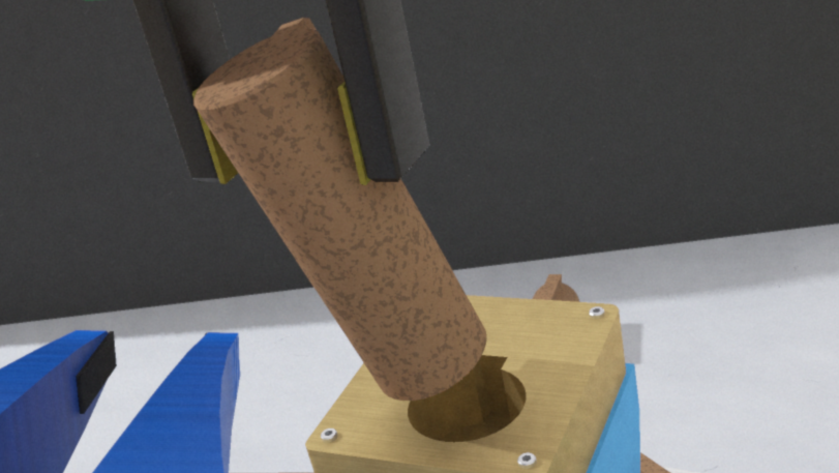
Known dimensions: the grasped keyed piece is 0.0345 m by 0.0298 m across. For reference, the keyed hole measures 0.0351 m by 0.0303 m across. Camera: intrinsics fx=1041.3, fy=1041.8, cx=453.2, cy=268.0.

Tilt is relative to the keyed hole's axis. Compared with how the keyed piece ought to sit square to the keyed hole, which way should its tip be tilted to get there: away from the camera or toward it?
Toward it

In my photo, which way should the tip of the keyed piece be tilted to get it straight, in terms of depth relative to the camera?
Toward the camera

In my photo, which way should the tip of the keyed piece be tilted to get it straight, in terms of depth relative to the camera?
Toward the camera

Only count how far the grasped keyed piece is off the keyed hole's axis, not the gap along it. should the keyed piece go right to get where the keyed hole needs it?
yes

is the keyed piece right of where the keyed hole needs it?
no

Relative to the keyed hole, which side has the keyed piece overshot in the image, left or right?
Left

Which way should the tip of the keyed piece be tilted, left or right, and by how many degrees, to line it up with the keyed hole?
Left, 15 degrees

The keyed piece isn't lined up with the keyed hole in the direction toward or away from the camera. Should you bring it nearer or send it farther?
Nearer

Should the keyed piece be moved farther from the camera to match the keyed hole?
No

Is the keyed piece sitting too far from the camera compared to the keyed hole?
Yes
